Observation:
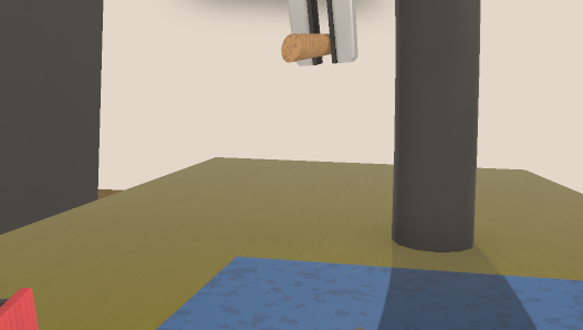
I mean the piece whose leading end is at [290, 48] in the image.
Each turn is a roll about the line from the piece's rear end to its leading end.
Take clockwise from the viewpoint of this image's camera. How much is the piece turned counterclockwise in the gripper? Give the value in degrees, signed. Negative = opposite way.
-20
